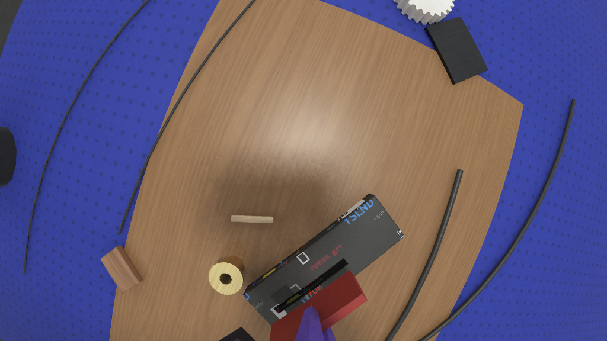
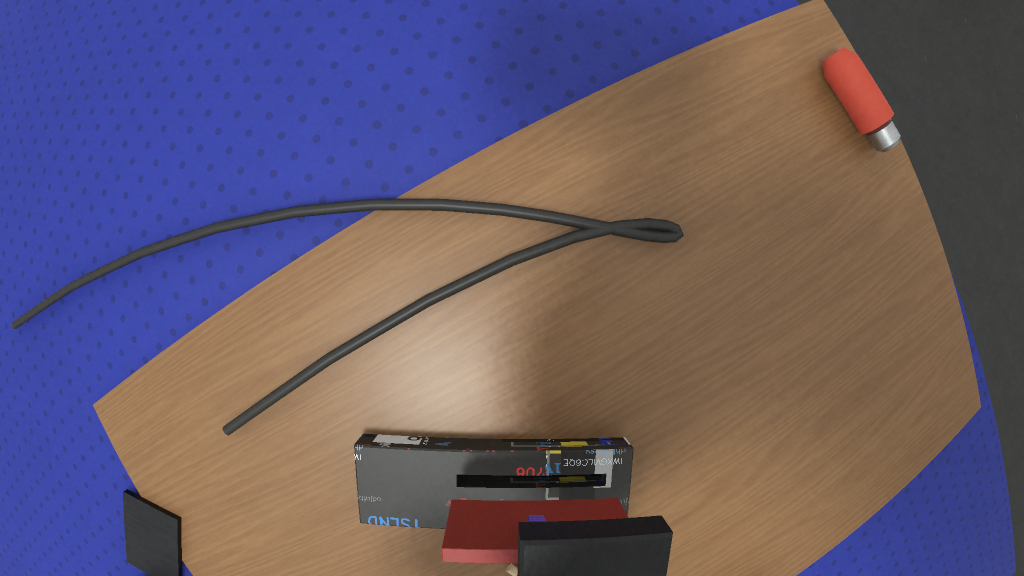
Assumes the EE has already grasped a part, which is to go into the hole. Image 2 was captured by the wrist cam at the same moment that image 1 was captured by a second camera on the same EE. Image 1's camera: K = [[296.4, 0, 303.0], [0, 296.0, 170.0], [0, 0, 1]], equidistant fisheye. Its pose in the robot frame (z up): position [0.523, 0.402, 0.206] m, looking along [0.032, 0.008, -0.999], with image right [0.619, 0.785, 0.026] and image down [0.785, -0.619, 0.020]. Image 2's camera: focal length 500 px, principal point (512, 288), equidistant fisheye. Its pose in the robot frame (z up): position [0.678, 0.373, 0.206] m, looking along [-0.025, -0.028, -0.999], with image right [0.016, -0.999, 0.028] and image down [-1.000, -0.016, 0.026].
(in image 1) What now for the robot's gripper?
It's lined up and straight, so slide it straight in.
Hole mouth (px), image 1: (310, 287)
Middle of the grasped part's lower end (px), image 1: (312, 301)
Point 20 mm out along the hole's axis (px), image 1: (311, 299)
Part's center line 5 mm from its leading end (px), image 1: (312, 305)
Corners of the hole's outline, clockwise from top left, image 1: (273, 308), (343, 257), (348, 263), (278, 313)
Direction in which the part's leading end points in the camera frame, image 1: [-0.03, -0.02, 1.00]
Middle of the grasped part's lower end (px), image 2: (535, 506)
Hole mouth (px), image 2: (532, 481)
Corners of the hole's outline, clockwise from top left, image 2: (456, 474), (606, 473), (605, 486), (456, 487)
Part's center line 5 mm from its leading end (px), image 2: (536, 512)
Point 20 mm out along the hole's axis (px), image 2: (535, 502)
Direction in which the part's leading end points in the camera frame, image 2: [-0.03, -0.02, 1.00]
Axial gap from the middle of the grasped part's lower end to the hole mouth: 0.023 m
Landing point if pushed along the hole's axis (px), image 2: (531, 481)
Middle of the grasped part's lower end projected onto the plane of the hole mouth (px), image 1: (310, 287)
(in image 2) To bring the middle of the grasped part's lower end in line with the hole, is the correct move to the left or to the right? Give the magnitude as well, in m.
0.000 m
